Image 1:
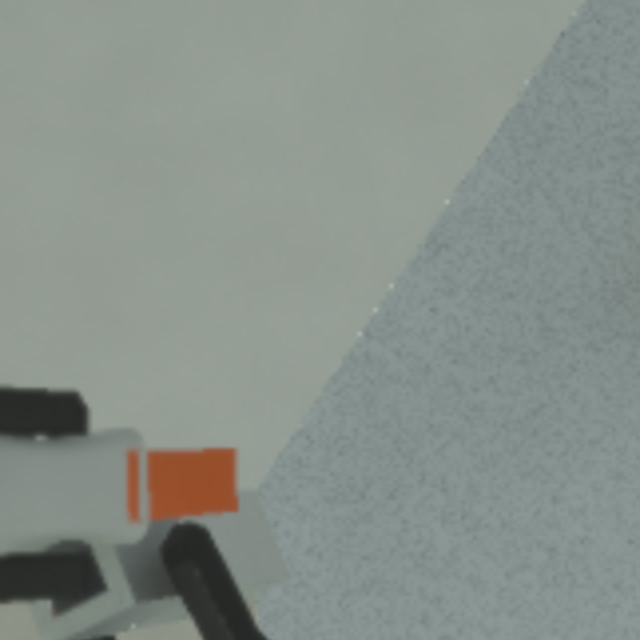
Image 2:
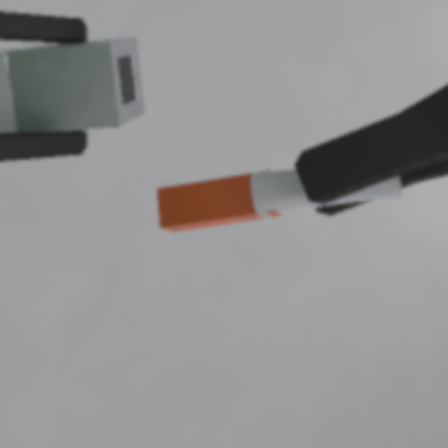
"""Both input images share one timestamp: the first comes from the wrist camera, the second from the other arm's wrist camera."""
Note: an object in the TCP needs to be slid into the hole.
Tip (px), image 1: x=211, y=480
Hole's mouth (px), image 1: x=68, y=572
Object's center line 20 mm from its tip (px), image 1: x=99, y=487
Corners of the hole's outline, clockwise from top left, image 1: x=31, y=555, x=82, y=528, x=106, y=590, x=55, y=616
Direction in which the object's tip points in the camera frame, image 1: [0.47, -0.05, 0.88]
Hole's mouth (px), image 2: x=128, y=79
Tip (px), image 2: x=164, y=211
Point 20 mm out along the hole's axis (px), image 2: x=244, y=70
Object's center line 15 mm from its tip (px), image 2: x=247, y=197
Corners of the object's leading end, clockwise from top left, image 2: x=156, y=188, x=168, y=194, x=172, y=232, x=159, y=228
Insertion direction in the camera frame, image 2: [-0.98, 0.08, 0.20]
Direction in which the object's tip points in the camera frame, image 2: [-0.96, 0.18, 0.19]
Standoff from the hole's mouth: 3 mm
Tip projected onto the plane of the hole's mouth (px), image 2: x=146, y=211
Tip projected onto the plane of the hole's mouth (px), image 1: x=225, y=479
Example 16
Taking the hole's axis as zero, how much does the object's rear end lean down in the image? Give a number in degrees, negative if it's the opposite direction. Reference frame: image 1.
1.1
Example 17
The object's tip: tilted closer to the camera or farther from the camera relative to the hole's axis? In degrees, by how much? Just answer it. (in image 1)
6.0° closer
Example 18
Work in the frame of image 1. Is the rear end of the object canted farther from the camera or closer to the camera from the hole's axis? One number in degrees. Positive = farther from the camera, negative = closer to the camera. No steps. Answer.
6.0
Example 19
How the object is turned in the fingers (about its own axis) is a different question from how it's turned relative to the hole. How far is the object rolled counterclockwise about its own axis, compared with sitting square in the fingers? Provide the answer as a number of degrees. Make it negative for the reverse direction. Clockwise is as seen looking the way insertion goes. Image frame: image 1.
-0.2
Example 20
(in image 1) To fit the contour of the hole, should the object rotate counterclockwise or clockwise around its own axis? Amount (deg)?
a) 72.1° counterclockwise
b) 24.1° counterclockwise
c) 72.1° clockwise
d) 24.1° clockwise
b
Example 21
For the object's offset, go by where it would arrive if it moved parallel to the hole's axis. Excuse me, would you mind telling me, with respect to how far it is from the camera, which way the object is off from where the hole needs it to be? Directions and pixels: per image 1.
Too near the camera
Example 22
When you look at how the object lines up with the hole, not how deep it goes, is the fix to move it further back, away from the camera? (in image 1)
Yes
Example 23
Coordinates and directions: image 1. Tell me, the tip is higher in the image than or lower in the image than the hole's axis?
Higher
